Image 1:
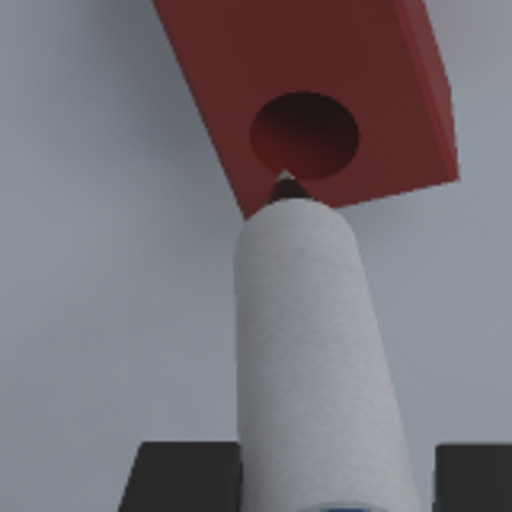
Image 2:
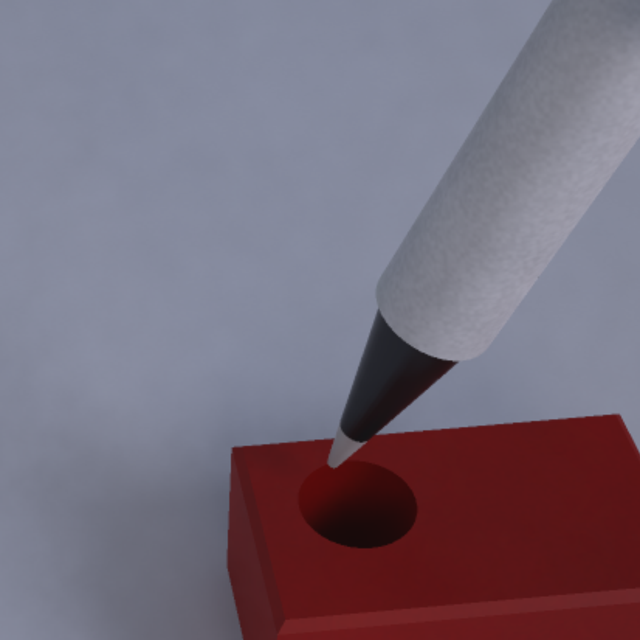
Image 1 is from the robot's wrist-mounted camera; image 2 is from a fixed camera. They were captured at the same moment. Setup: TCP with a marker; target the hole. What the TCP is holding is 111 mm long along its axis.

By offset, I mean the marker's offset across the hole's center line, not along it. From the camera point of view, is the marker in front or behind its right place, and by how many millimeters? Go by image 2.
Behind, 2.6 mm
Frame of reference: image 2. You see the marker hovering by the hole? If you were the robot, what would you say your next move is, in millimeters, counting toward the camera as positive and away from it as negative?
+2.6 mm
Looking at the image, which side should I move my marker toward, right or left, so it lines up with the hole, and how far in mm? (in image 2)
Right, 3.7 mm
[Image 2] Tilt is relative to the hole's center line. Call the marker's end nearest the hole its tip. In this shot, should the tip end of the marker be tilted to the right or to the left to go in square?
It should be tilted to the right.
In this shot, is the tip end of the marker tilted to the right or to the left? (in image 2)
It's tilted to the left.
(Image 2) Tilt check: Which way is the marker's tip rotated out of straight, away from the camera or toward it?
The tip is rotated 5° away from the camera.
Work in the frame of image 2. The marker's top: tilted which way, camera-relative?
Toward the camera.
